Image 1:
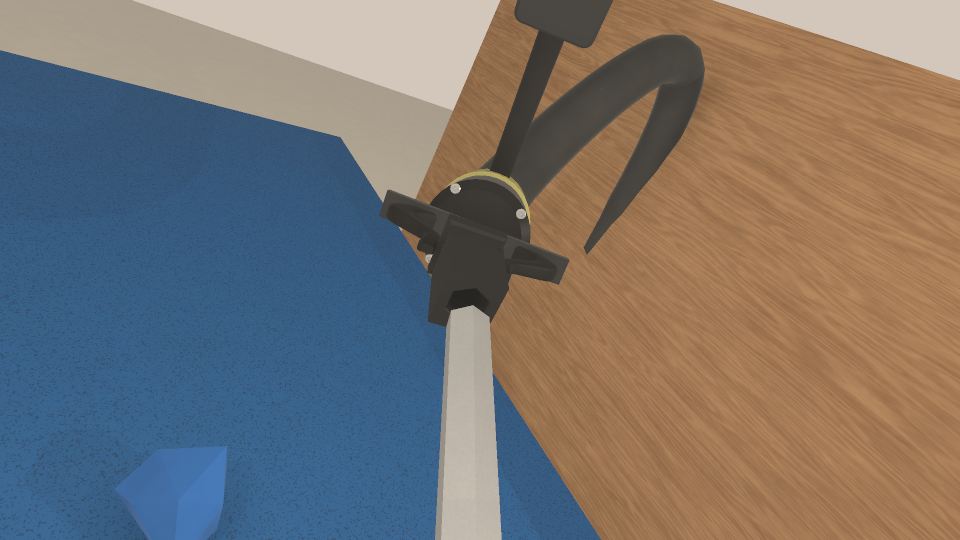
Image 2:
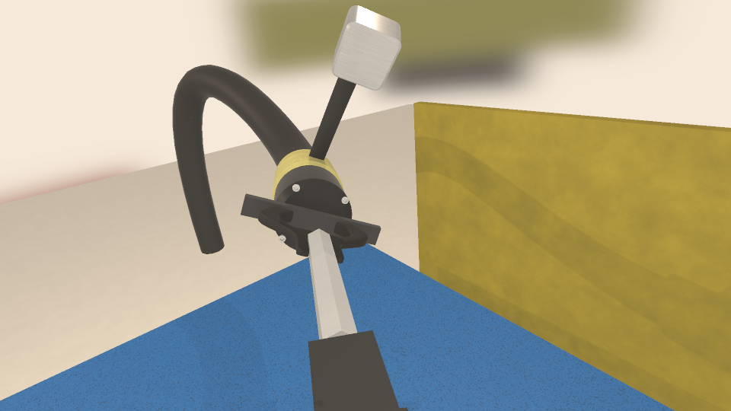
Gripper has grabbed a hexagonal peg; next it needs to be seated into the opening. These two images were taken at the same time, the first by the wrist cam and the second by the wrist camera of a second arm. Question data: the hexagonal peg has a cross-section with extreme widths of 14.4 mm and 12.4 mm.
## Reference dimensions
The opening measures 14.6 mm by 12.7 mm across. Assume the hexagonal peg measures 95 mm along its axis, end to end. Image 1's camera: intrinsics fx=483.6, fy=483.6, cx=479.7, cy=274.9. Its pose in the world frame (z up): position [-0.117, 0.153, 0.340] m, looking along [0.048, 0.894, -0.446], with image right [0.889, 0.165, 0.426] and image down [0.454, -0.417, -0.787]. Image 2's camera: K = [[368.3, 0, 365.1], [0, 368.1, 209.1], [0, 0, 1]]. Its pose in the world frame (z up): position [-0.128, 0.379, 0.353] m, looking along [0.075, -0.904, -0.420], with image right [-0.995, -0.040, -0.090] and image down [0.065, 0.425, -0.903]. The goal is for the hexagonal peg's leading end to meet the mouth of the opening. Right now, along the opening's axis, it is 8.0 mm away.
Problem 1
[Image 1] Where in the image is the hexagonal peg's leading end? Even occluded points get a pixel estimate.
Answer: (467, 321)
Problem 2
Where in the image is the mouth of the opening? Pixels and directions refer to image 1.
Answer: (467, 305)
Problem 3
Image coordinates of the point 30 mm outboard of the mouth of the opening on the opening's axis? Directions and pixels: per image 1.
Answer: (469, 370)
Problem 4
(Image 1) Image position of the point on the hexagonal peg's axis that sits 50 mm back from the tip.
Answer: (467, 461)
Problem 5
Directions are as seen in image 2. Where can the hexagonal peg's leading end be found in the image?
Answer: (340, 346)
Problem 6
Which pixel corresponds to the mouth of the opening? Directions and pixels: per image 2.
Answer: (343, 363)
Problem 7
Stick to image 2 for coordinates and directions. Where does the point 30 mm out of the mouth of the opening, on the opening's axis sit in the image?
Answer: (332, 309)
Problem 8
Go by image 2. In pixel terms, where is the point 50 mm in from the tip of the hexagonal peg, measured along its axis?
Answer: (325, 276)
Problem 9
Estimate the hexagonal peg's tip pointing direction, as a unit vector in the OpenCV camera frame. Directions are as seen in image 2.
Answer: [0.20, 0.31, -0.93]
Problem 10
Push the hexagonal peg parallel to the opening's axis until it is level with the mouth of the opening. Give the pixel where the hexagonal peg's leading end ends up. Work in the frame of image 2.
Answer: (343, 363)
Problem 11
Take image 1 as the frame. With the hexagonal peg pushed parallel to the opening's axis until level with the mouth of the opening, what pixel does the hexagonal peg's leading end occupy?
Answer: (467, 305)
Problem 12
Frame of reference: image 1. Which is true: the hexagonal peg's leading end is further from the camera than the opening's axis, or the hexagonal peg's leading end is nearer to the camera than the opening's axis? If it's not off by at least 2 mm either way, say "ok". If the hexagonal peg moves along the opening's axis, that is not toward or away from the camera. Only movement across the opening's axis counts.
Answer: ok
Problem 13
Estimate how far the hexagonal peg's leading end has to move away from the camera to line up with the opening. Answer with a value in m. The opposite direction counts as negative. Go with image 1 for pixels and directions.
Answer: 0.0000
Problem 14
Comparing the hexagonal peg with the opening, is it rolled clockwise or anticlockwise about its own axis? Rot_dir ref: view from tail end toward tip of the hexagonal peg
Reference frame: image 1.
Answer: Anticlockwise
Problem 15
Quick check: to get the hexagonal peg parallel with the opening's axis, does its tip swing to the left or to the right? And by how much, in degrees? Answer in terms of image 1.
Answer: Left, 1°
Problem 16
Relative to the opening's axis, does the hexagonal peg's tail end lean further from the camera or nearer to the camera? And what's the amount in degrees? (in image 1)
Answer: Further, 2°
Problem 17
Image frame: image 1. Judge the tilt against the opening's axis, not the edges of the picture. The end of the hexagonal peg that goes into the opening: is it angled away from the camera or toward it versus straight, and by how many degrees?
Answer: Toward the camera, 2°
